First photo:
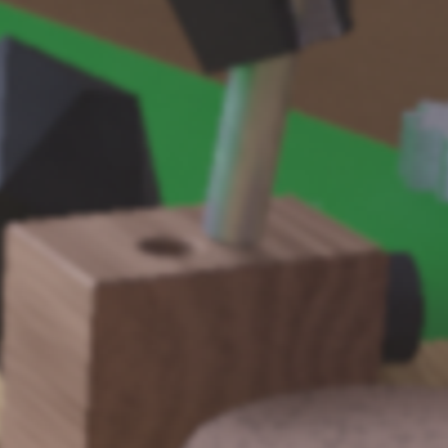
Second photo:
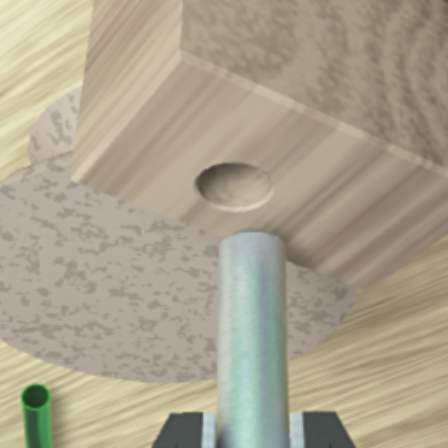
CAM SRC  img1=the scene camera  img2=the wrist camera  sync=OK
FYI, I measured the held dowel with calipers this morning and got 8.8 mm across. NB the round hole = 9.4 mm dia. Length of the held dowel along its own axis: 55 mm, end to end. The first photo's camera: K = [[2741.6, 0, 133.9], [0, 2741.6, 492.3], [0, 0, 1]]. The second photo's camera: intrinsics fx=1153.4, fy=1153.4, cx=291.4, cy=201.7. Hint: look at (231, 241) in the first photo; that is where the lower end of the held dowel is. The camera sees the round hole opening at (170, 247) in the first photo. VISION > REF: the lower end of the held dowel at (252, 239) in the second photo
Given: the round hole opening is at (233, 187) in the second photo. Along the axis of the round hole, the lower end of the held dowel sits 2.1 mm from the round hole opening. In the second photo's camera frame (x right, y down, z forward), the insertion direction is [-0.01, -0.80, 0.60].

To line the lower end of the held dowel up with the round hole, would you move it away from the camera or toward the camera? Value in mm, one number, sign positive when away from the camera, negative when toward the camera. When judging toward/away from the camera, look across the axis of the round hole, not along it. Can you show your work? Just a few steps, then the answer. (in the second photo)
The second photo: leading end at (252, 239), round hole at (233, 187)
The first photo: leading end at (231, 241), round hole at (170, 247)
Let g be the gap along the axis, d the offset away from the second photo's camera, and s the offset to the right in the second photo
s ≈ 2.5 mm
In the second photo it looks 6.7 mm out along the axis: 0.79 g + 0.61 d - 0.01 s = 6.7
In the first photo it looks 1.3 mm out along the axis: 0.95 g - 0.16 d + 0.27 s = 1.3
Solving: g = 2.1 mm, d = 8.4 mm
So: -8.4

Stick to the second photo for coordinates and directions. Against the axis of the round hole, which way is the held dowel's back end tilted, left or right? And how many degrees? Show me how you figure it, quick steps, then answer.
Leading end at (252, 239)
20 mm back along its center line: (252, 384)
If it were straight, that would be at (249, 376)
The difference has a component of 3.3 px right
At about 8.27 px/mm, that's 3.3 / 8.27 = 0.4 mm
Its back end leans asin(0.4 / 20) = 1° that way, so its leading end points left
So: right, 1°

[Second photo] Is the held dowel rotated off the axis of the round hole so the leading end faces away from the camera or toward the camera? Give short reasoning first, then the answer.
Leading end at (252, 239)
20 mm back along its center line: (252, 384)
If it were straight, that would be at (249, 376)
The difference has a component of 9.3 px away from the camera
At about 3.93 px/mm, that's 9.3 / 3.93 = 2.4 mm
Its back end leans asin(2.4 / 20) = 7° that way, so its leading end points toward the camera
So: toward

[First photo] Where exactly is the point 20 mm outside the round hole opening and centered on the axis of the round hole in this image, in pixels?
(178, 109)

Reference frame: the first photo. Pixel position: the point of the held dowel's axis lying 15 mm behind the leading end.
(250, 140)

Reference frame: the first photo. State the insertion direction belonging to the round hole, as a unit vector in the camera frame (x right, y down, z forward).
[-0.05, 0.92, 0.40]

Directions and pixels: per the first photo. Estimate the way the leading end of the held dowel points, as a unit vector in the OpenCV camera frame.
[-0.16, 0.89, 0.43]

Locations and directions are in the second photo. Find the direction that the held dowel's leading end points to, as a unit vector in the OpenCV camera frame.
[-0.02, -0.87, 0.50]

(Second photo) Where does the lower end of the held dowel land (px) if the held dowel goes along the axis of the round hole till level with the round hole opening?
(252, 226)

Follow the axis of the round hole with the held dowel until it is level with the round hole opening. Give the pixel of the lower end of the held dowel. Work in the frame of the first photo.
(230, 255)
